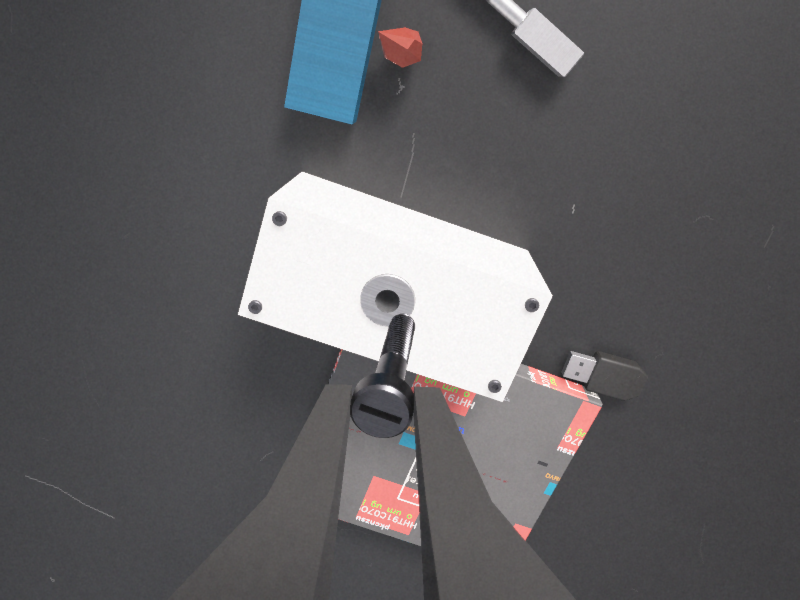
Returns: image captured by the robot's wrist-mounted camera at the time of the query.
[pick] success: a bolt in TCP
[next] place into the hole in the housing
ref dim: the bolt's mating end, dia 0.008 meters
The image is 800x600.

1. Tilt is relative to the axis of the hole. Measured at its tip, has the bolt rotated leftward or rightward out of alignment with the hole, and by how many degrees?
Rightward, 4°
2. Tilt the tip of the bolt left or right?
Left
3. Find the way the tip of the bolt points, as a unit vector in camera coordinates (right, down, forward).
[0.13, -0.41, 0.90]
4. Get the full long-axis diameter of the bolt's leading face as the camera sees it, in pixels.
25 px
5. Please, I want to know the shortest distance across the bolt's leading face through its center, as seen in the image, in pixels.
22 px
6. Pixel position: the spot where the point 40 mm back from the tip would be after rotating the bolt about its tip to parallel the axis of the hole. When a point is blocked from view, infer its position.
(396, 389)
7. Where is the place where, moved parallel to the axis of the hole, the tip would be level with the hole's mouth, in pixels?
(406, 287)
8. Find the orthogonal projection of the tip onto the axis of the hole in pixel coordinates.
(380, 340)
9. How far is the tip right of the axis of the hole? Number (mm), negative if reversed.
6.2
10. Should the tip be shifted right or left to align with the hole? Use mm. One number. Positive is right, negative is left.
-6.2
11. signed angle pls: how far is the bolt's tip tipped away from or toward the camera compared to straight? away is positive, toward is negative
-4°
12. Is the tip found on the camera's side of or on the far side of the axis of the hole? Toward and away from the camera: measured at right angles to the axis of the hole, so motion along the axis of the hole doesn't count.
camera's side
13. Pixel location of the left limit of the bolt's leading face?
(390, 322)
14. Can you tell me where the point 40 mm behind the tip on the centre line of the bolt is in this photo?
(384, 397)
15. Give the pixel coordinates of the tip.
(402, 324)
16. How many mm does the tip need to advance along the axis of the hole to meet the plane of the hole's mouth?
33.4 mm
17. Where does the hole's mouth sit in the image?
(387, 301)
